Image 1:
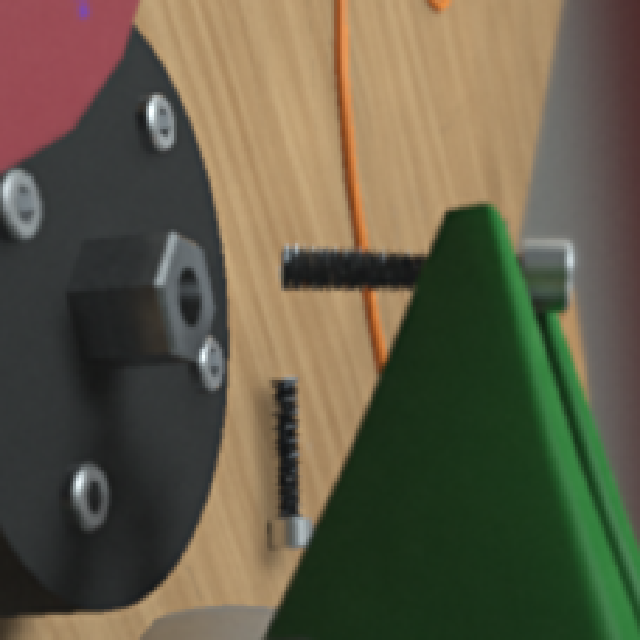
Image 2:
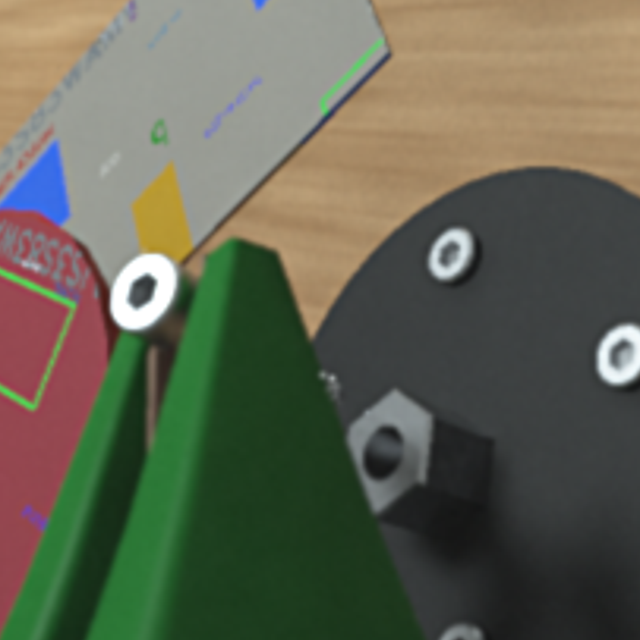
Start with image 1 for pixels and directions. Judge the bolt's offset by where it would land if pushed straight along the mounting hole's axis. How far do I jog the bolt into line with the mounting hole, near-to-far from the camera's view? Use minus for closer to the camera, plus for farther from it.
-1.8 mm
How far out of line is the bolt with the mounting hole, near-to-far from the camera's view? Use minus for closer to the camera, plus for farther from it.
+1.8 mm
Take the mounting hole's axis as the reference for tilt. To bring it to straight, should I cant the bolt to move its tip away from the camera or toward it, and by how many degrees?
Tip away from the camera, 12°
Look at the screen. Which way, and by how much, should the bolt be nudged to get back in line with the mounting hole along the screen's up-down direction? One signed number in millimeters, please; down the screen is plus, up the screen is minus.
+1.7 mm
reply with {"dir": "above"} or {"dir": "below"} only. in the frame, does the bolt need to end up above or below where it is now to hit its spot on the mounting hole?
{"dir": "below"}
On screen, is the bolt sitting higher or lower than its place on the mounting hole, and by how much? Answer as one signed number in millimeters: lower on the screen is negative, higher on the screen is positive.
+1.7 mm
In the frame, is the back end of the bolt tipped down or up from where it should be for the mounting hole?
down
